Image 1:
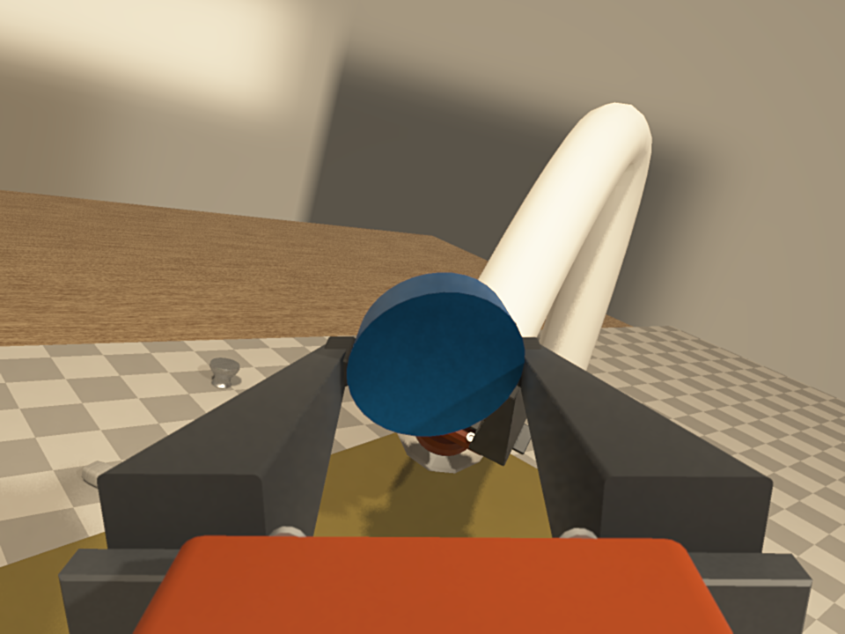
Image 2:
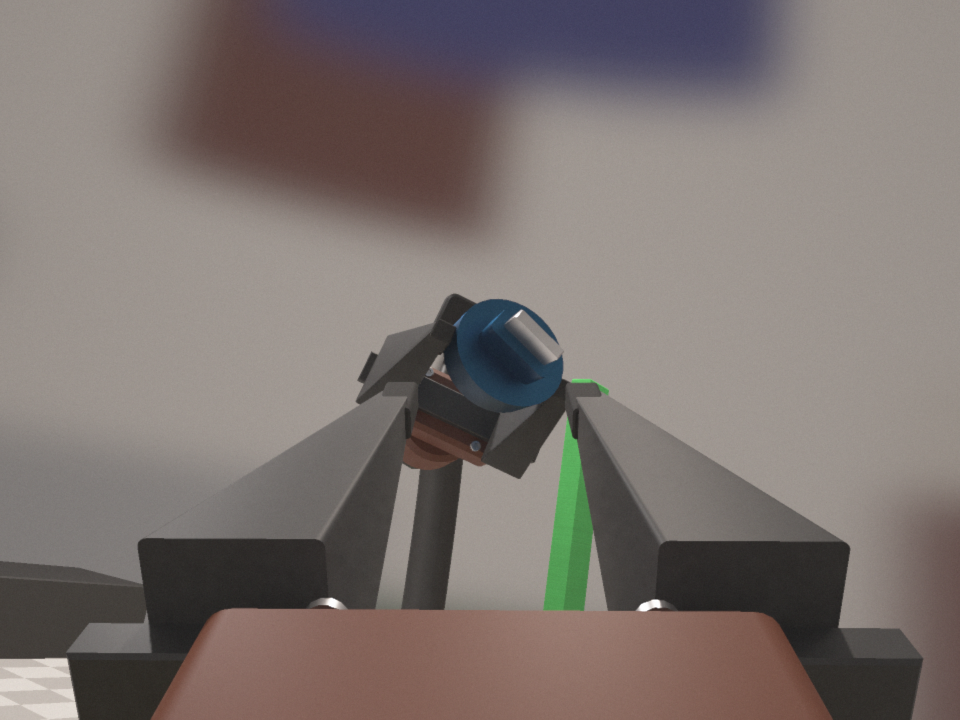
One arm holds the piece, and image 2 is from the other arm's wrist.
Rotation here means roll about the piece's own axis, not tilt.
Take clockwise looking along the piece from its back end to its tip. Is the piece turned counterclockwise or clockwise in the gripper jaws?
Counterclockwise

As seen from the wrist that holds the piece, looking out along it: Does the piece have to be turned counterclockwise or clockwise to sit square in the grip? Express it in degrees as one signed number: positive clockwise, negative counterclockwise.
19
